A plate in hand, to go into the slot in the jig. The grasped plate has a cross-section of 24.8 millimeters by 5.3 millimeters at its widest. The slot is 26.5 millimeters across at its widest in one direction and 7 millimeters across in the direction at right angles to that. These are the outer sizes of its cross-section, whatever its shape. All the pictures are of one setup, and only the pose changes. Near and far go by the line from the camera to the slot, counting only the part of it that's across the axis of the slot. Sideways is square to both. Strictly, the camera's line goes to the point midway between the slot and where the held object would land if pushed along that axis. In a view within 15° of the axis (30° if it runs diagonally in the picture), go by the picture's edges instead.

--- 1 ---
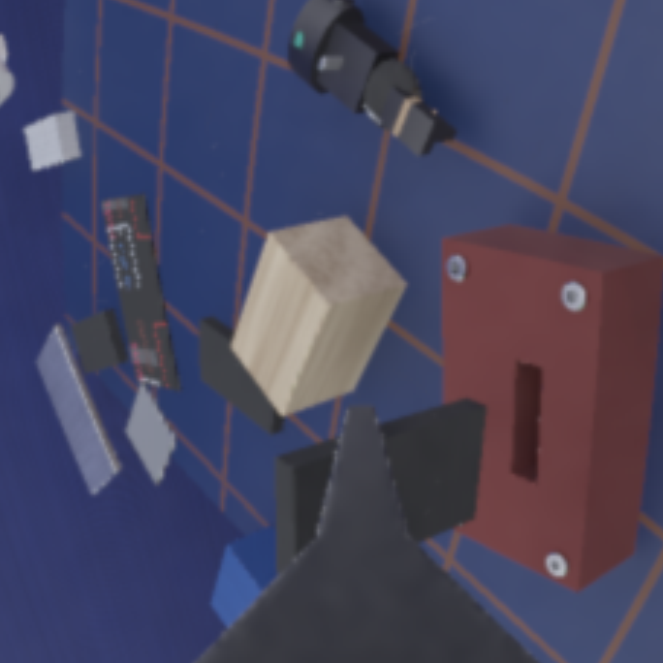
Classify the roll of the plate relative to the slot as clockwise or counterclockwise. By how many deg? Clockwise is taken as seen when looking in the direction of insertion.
clockwise, 3°
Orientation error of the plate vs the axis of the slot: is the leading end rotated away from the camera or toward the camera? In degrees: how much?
away, 2°
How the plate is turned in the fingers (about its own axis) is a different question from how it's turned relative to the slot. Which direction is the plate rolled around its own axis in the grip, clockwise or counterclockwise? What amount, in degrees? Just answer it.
0°
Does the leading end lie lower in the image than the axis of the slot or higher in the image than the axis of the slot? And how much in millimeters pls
lower, 2 mm
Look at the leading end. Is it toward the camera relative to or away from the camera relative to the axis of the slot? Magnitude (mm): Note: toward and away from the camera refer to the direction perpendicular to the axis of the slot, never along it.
away, 1 mm
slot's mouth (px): [526, 423]
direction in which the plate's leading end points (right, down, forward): [0.75, -0.32, 0.58]
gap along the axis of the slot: 17 mm

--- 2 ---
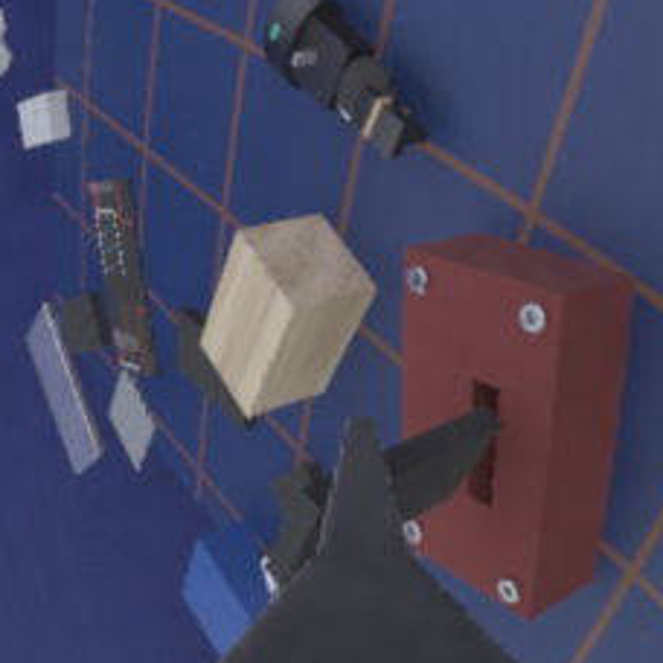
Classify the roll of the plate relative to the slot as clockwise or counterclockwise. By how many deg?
clockwise, 30°
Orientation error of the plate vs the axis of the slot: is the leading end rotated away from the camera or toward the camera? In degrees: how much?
away, 3°
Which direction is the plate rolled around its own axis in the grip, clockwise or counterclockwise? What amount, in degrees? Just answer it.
clockwise, 30°
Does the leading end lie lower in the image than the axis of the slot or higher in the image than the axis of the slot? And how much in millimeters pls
lower, 1 mm
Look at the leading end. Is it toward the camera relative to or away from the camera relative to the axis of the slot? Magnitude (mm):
0 mm
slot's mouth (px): [482, 444]
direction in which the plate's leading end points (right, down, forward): [0.71, -0.39, 0.58]
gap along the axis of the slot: 4 mm

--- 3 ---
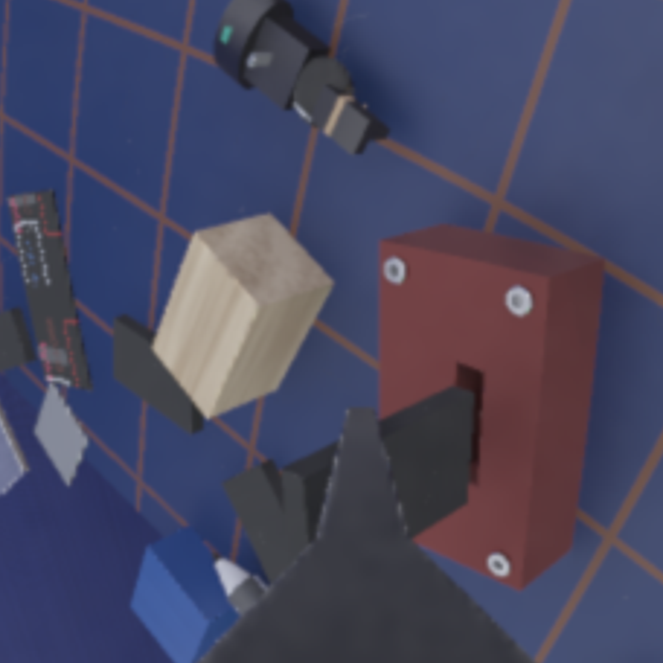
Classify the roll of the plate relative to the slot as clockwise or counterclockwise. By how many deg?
0°
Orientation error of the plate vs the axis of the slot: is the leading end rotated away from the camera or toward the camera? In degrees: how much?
0°
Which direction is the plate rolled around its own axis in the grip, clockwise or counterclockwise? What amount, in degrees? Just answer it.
0°
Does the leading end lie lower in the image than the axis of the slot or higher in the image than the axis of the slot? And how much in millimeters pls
lower, 3 mm
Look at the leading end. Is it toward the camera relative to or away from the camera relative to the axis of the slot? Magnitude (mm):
toward, 4 mm
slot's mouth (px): [466, 425]
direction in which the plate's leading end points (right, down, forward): [0.66, -0.42, 0.63]
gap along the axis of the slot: 9 mm

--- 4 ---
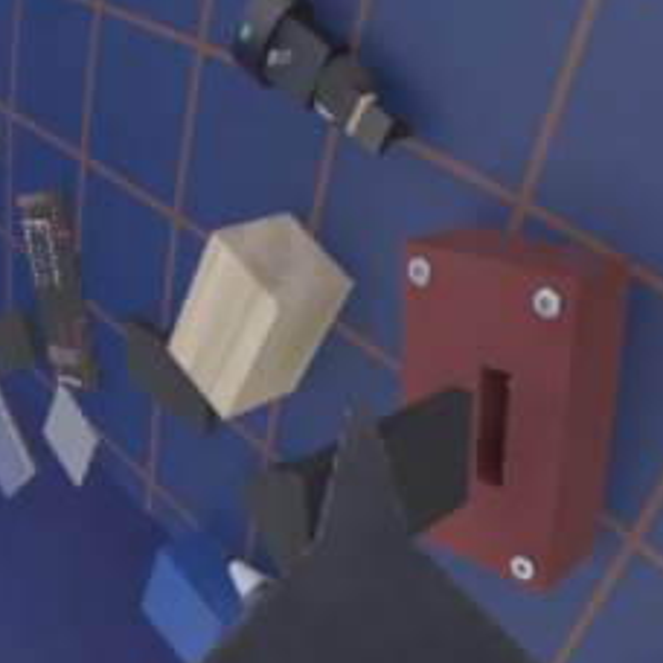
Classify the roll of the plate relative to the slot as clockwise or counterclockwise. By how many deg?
0°
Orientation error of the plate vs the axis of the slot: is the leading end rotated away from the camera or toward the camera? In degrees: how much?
0°
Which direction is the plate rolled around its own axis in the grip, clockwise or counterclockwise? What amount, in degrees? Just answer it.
0°
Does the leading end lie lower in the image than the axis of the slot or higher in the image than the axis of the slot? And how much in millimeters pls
0 mm
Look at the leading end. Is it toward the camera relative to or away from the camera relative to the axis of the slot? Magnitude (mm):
0 mm
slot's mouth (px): [491, 427]
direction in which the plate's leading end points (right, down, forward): [0.65, -0.42, 0.63]
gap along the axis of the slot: 11 mm

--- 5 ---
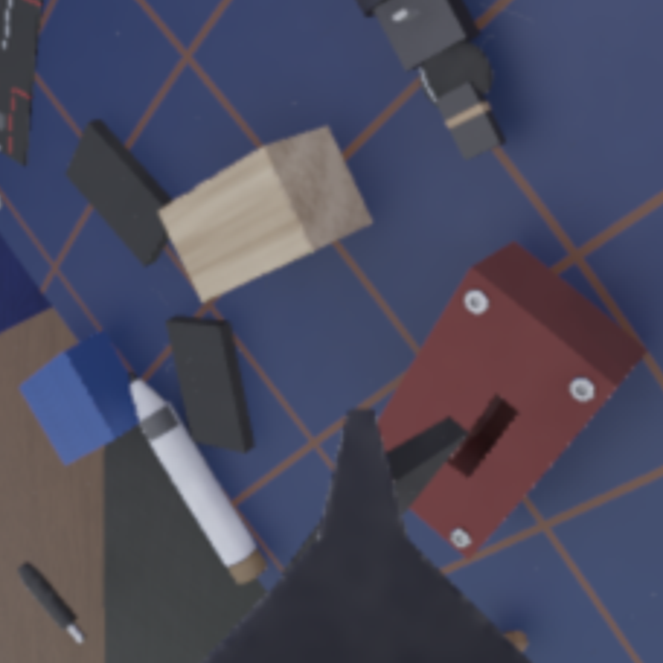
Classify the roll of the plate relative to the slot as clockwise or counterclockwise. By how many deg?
0°
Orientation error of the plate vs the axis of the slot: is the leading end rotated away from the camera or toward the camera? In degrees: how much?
away, 20°
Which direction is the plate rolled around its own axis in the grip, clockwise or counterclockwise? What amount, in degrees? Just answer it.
clockwise, 31°
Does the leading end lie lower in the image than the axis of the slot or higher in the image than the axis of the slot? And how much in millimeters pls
higher, 4 mm
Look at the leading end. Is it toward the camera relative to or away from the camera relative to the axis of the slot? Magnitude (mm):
toward, 10 mm
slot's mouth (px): [481, 438]
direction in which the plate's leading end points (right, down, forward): [0.38, -0.32, 0.87]
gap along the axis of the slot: 32 mm

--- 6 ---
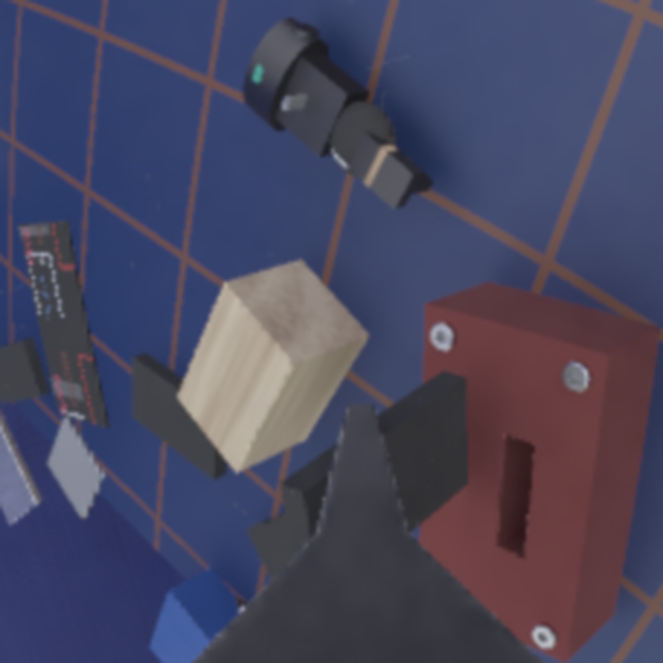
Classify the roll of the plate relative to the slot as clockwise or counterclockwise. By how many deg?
0°
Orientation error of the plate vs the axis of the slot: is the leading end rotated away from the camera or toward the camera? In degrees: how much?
toward, 3°
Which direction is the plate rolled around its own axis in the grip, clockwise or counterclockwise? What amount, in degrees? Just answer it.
0°
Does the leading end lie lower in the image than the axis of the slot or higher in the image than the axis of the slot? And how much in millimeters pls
higher, 18 mm
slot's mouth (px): [514, 498]
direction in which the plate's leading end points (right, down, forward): [0.62, -0.53, 0.58]
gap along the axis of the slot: 5 mm

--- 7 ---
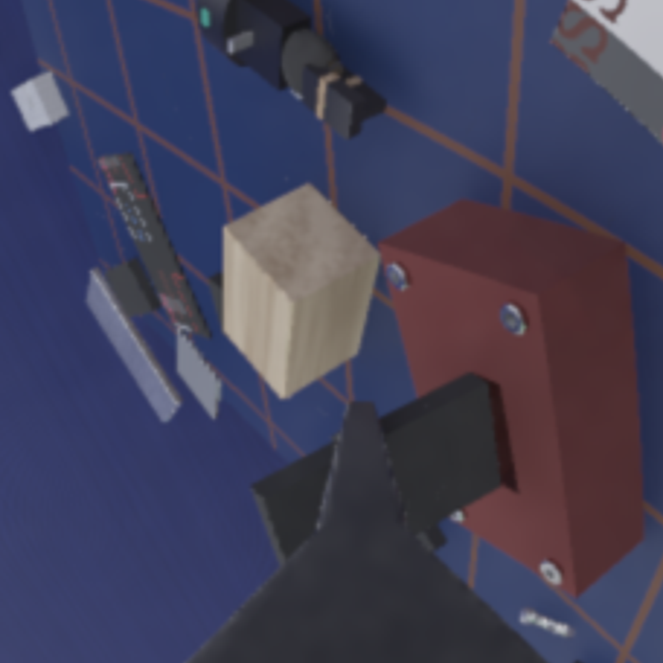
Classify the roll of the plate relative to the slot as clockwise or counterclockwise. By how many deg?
clockwise, 2°
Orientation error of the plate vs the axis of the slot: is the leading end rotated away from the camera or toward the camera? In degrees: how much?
toward, 4°
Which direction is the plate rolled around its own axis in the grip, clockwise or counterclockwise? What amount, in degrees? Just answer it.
clockwise, 4°
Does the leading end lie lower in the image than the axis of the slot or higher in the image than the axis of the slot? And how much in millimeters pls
higher, 2 mm
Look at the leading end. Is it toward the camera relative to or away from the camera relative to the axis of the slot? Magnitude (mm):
toward, 2 mm
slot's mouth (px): [496, 435]
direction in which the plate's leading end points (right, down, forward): [0.84, -0.48, 0.27]
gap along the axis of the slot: 2 mm

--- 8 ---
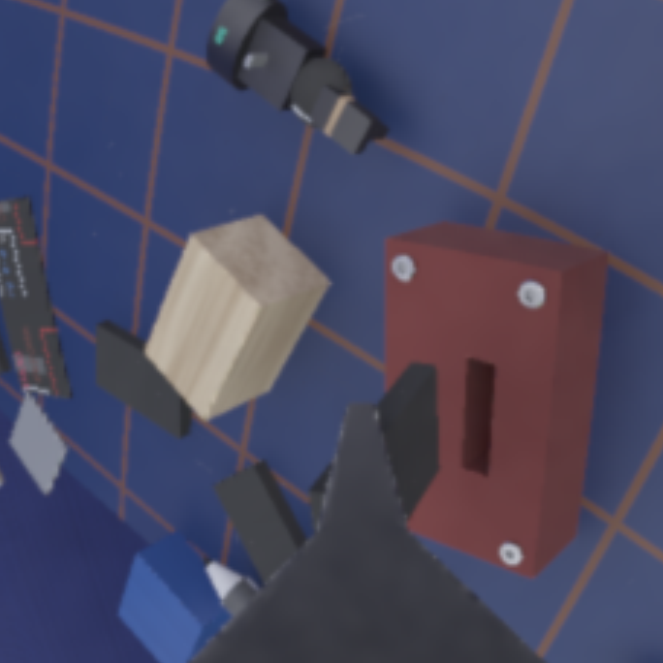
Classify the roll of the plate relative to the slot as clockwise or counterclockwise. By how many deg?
0°
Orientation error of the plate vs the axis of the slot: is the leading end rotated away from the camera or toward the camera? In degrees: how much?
away, 6°
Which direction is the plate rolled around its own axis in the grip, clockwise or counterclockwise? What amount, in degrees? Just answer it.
counterclockwise, 1°
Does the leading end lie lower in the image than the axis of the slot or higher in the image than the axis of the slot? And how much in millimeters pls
higher, 6 mm
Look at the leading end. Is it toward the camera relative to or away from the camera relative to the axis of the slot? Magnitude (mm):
0 mm
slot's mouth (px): [477, 418]
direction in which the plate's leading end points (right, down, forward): [0.38, -0.61, 0.69]
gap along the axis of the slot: 14 mm
